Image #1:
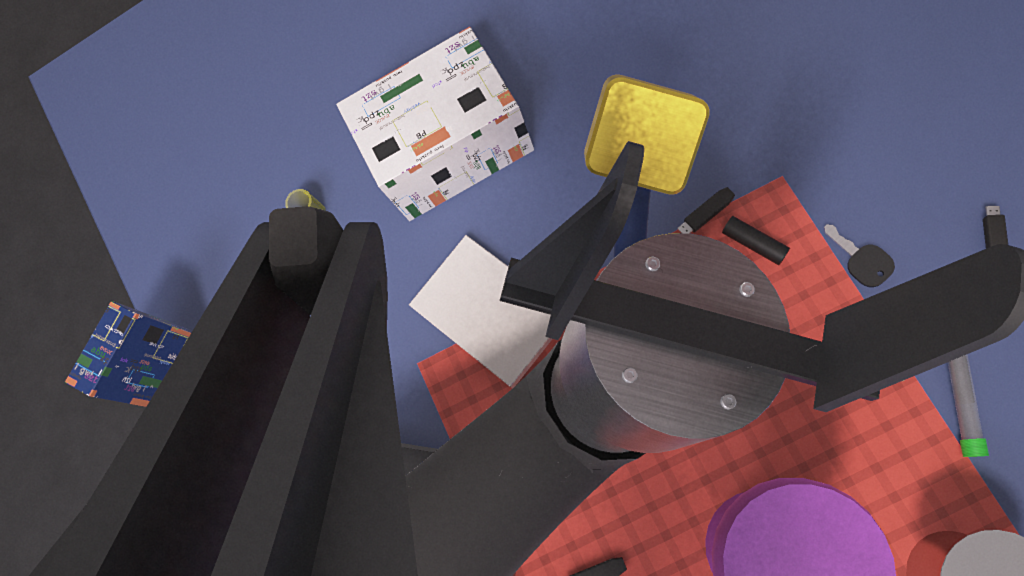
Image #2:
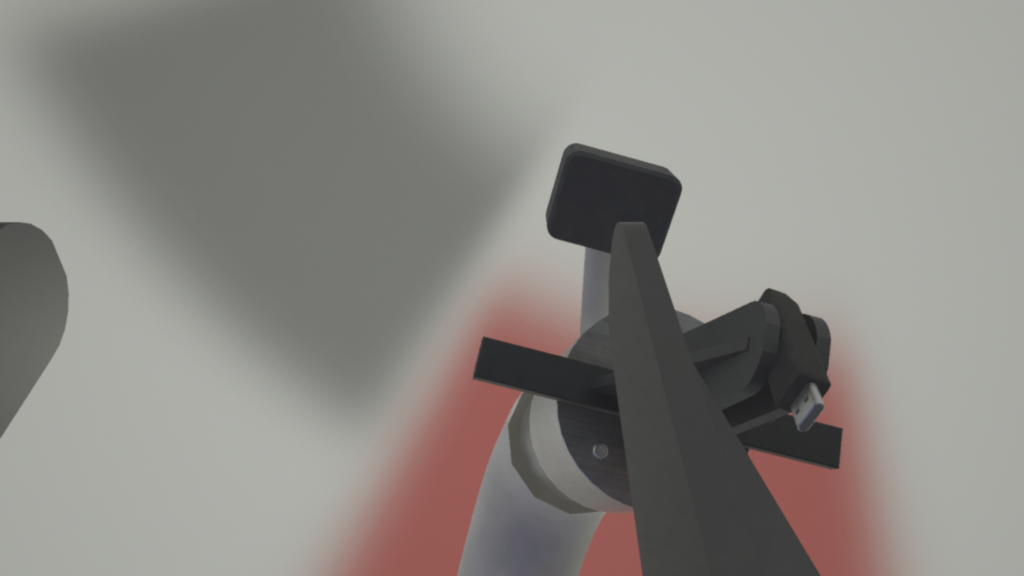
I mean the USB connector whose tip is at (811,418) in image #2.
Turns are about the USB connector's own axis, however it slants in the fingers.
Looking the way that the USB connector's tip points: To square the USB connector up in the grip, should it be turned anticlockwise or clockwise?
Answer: Clockwise

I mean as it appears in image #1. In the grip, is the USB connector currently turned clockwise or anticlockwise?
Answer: Anticlockwise

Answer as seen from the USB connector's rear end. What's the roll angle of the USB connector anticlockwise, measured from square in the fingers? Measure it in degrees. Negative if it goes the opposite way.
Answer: 5

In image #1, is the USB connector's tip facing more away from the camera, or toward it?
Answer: Away

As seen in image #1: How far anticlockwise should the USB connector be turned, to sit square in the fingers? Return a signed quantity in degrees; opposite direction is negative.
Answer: -5
